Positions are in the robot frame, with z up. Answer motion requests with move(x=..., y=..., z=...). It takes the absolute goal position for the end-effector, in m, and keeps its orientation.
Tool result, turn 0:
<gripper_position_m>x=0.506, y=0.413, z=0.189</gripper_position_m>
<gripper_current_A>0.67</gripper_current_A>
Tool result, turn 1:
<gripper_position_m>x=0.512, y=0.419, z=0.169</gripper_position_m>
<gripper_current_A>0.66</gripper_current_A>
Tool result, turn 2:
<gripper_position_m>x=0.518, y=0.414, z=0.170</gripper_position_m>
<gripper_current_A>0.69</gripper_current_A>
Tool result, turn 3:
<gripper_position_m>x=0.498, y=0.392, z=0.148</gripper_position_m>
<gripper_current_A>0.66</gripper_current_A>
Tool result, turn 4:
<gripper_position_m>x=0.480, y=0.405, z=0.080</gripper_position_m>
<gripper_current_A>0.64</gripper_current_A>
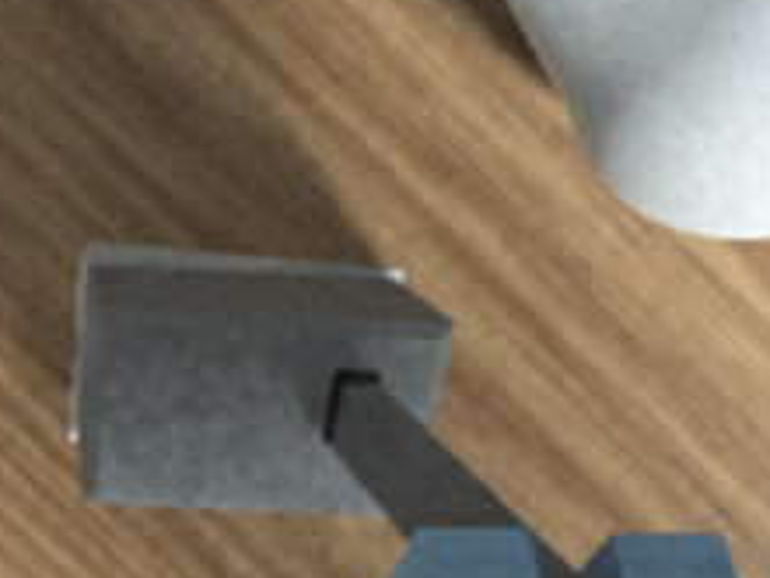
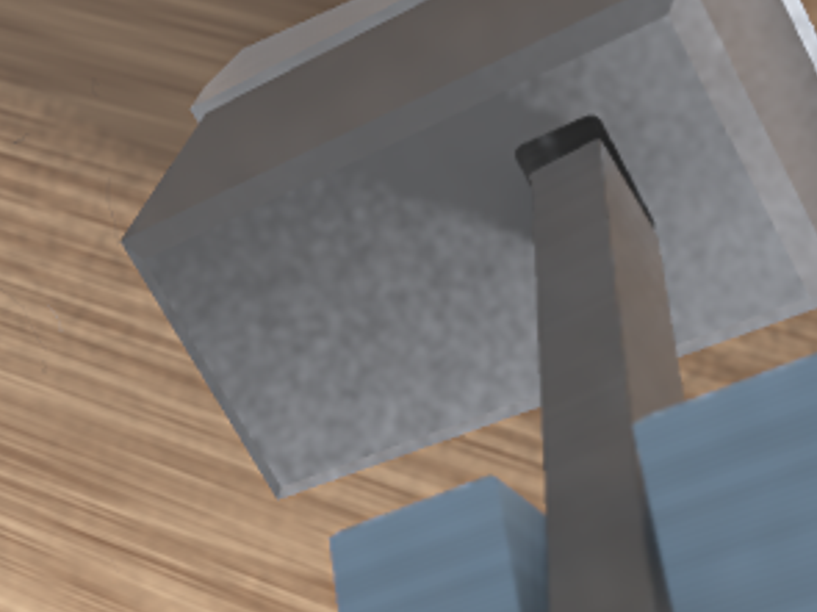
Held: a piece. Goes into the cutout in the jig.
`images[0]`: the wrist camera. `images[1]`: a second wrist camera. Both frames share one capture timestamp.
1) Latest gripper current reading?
0.64 A
